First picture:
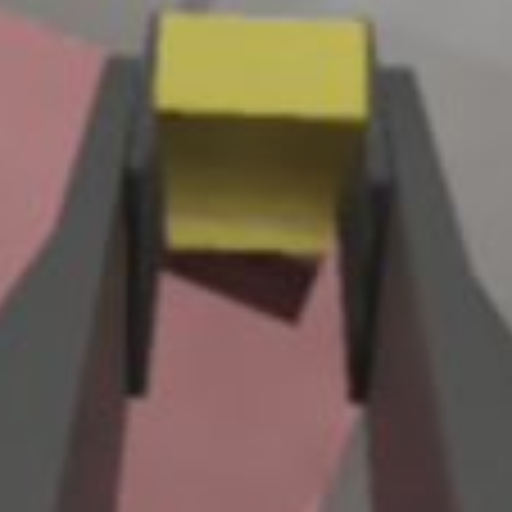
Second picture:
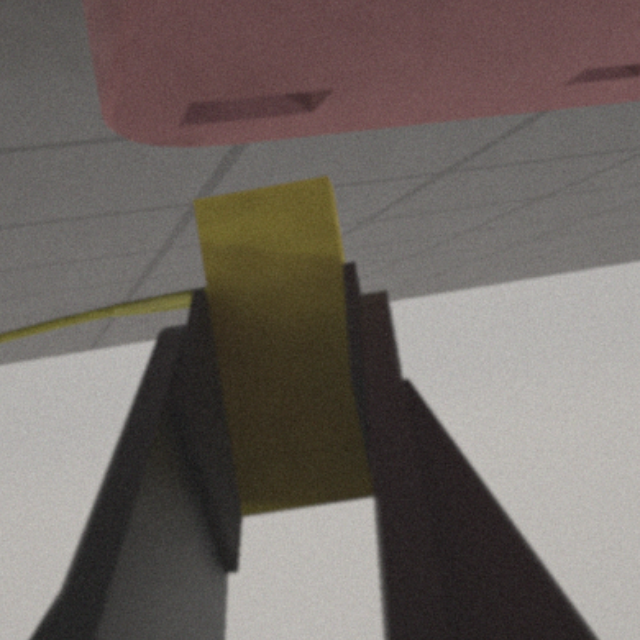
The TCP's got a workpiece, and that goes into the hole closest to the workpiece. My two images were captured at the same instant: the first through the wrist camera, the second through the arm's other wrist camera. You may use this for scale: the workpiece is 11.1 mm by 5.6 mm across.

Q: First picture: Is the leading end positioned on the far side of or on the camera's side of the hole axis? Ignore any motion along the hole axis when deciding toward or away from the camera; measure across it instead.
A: Far side
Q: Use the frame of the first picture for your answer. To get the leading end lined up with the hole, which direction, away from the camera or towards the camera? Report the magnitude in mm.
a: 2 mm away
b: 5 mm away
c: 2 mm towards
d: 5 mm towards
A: c
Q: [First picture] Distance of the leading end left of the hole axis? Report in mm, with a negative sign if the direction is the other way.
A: -1
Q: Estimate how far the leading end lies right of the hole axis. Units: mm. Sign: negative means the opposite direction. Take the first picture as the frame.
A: +1
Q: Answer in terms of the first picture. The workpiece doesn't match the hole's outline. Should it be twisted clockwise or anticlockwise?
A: clockwise
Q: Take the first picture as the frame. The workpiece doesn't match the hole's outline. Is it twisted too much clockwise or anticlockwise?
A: anticlockwise
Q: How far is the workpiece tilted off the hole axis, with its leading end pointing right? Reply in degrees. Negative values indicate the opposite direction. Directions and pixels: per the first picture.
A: -1
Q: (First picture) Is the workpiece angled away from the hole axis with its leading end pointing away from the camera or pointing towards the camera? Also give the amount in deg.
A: 0°
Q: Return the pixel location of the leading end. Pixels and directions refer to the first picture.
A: (249, 211)
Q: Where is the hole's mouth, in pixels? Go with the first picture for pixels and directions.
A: (240, 259)
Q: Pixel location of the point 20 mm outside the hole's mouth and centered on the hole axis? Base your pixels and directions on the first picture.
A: (240, 169)
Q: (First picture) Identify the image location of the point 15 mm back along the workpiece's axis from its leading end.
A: (255, 136)
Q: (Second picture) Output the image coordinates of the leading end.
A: (265, 193)
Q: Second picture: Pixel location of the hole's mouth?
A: (254, 108)
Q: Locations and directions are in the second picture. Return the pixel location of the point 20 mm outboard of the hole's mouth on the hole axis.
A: (298, 349)
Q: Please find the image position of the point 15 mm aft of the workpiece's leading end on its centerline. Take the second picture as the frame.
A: (293, 371)
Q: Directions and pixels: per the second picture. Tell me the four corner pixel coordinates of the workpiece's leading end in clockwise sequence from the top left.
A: (192, 199), (327, 175), (333, 187), (207, 210)
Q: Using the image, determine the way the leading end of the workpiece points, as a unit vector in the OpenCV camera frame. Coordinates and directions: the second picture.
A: [-0.16, -0.99, 0.06]
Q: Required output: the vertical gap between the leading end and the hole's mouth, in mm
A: 7
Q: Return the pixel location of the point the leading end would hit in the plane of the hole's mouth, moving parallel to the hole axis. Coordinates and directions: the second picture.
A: (250, 114)
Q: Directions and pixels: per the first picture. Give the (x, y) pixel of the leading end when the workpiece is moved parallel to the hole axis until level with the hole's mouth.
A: (249, 238)
